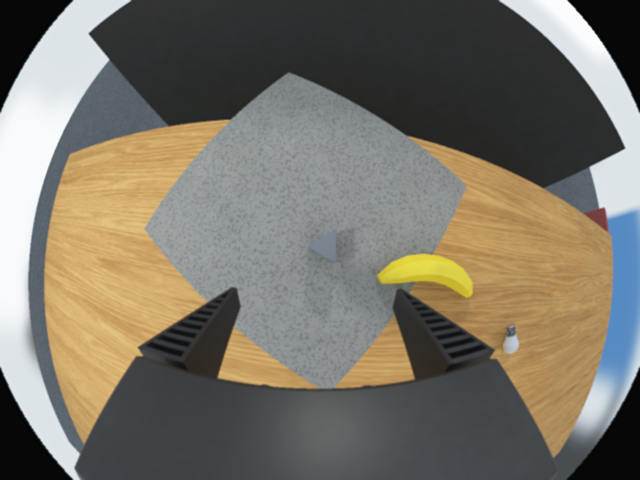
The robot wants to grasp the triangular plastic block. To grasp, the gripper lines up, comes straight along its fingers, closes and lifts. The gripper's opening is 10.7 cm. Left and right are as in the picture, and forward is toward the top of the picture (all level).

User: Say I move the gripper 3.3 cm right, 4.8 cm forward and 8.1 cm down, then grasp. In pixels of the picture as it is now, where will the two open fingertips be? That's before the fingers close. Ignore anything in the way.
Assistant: (296, 243) and (395, 244)

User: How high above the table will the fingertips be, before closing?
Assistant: 1.5 cm

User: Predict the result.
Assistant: It's held firmly, and lifts cleanly.

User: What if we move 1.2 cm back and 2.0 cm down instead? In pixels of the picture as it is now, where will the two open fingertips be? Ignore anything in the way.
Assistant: (247, 308) and (385, 310)

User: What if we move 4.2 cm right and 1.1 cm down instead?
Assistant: (299, 297) and (436, 292)

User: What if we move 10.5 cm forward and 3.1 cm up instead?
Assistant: (235, 134) and (399, 135)

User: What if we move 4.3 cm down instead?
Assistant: (255, 291) and (377, 292)

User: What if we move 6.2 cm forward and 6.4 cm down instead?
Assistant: (263, 227) and (370, 228)

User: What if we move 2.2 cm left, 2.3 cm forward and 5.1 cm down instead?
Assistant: (237, 265) and (352, 267)

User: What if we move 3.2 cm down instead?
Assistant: (252, 292) and (381, 294)

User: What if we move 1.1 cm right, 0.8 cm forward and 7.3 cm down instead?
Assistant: (274, 281) and (380, 281)
